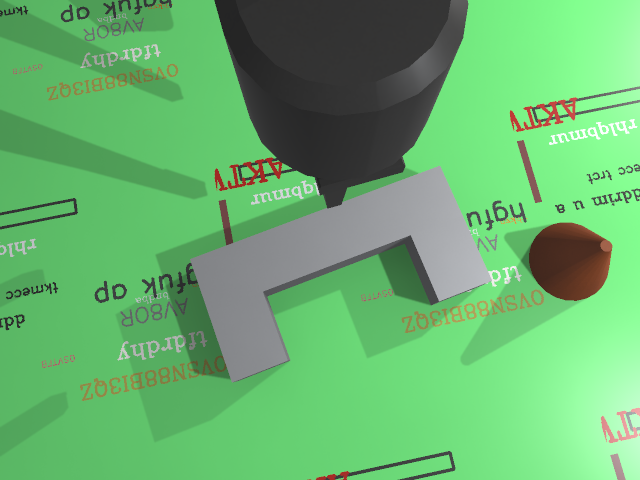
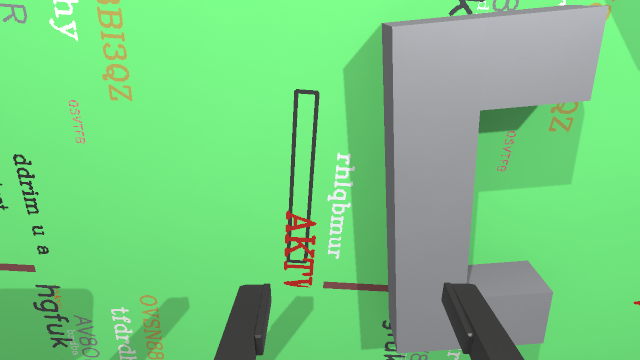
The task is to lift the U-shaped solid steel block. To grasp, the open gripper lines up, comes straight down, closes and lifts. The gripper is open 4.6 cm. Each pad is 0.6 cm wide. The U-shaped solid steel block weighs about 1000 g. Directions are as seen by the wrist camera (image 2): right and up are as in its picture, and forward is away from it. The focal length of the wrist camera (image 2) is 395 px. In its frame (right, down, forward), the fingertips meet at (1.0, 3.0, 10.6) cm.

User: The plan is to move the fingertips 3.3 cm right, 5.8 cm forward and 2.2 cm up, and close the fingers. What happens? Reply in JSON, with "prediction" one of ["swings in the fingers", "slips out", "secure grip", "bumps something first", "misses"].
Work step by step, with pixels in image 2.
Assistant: Open fingertips: (367, 200) and (478, 199)
Their height above the table: 0.6 cm
Way in: clear.
The fingers overlap it by 1.6 cm from their tips.
Width at the pads: 2.9 cm
Once gripped, the pads press on it about 5° from head-on.
Weight: about 1000 g
Center of mass: (454, 202), 1.2 cm horizontally from the middle of where it's gripped
The pads can hold that.
Answer: {"prediction": "secure grip"}

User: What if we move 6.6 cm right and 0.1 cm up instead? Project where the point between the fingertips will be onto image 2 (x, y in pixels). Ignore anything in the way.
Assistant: (603, 287)

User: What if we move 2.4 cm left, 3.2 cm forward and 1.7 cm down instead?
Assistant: (280, 314)
